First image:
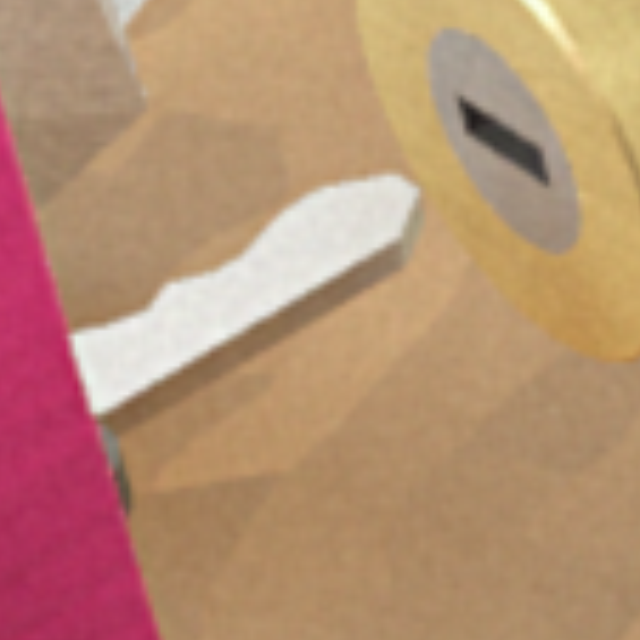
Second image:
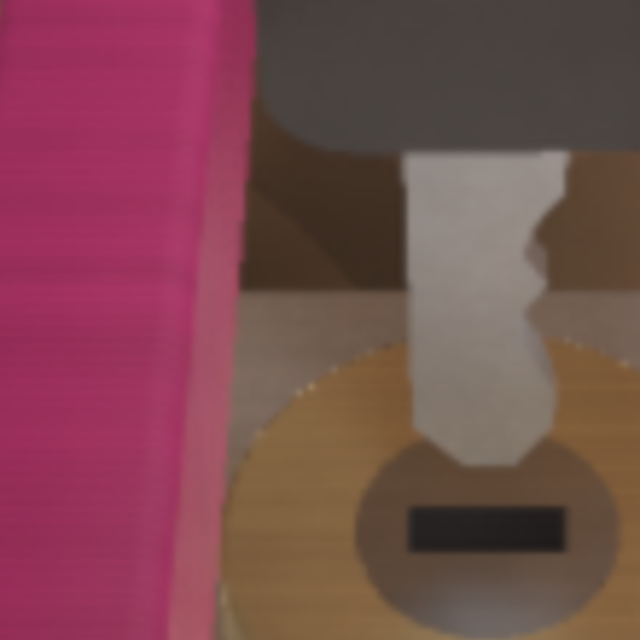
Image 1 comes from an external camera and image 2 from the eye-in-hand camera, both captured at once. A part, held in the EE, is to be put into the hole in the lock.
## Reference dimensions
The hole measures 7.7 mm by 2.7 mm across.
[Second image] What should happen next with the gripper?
It's lined up and straight, so slide it straight in.
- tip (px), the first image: (410, 197)
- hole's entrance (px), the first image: (504, 140)
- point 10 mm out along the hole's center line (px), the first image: (344, 233)
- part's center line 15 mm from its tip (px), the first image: (166, 340)
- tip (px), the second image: (488, 450)
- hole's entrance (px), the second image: (487, 529)
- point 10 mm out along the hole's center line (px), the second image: (488, 397)
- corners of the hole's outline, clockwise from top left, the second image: (408, 508), (566, 508), (567, 552), (408, 552)
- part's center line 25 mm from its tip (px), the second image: (486, 74)
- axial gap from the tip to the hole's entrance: 6.0 mm
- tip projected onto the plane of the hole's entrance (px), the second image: (487, 527)
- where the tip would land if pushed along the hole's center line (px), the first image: (504, 143)
